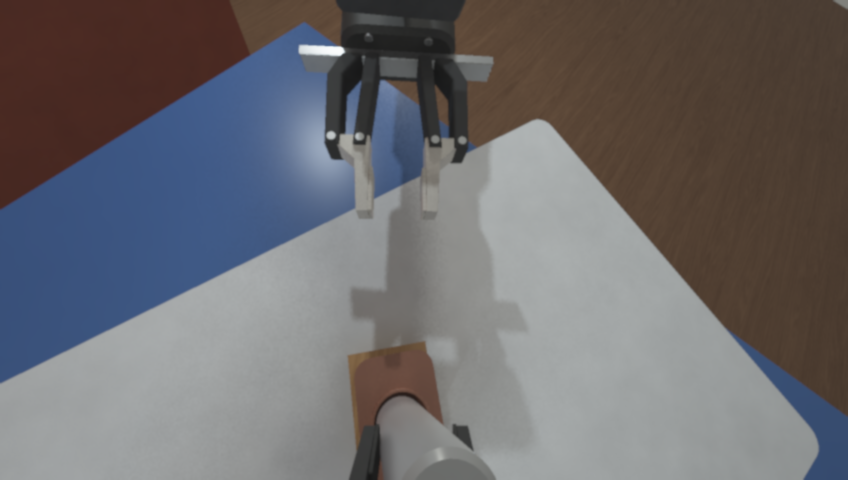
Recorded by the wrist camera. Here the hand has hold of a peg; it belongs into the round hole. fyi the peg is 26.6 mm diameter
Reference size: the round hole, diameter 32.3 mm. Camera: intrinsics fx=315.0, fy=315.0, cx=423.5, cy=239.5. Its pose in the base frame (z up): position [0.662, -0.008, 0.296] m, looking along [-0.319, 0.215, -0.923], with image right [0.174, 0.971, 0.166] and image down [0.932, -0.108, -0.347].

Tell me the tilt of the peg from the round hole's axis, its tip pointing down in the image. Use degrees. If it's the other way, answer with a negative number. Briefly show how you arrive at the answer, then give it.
Tip at (400, 422)
50 mm back along its center line: (412, 445)
If it were straight, that would be at (412, 446)
The difference has a component of 0.0 px up in the image
At about 2.88 px/mm, that's 0.0 / 2.88 = 0.0 mm
Its tail end leans asin(0.0 / 50) = 0° that way
Final answer: 0
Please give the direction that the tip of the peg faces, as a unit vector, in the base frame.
[0.00, 0.00, -1.00]
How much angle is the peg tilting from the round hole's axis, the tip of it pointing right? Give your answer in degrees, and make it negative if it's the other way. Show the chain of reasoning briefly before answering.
Tip at (400, 422)
50 mm back along its center line: (412, 445)
If it were straight, that would be at (412, 446)
The difference has a component of 0.3 px right
At about 2.45 px/mm, that's 0.3 / 2.45 = 0.1 mm
Its tail end leans asin(0.1 / 50) = 0° that way
Final answer: 0
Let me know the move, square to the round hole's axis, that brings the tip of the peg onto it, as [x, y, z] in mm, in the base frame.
[2.2, 1.6, 0.0]
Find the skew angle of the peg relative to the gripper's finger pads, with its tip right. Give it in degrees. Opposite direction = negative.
-10
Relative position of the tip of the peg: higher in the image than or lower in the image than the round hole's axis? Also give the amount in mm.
Higher, 1.9 mm
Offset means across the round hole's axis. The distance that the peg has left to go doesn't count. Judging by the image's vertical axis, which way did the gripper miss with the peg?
Up
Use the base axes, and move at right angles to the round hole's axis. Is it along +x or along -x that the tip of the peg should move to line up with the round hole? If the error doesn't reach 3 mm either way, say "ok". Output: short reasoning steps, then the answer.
Move right ≈ 2.0 mm, along [0.18, 0.98, 0.00]
Move down in the image ≈ 1.9 mm, along [0.98, -0.18, 0.00]
x: 2.0 × 0.18 + 1.9 × 0.98 = 2.2 mm
Final answer: ok
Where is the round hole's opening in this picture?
(401, 422)
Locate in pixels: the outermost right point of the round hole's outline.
(428, 421)
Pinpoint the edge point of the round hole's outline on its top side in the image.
(402, 391)
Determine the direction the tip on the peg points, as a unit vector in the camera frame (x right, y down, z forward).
[-0.17, 0.35, 0.92]
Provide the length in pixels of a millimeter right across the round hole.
1.7
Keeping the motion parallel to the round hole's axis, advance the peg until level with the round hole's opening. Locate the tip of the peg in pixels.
(398, 418)
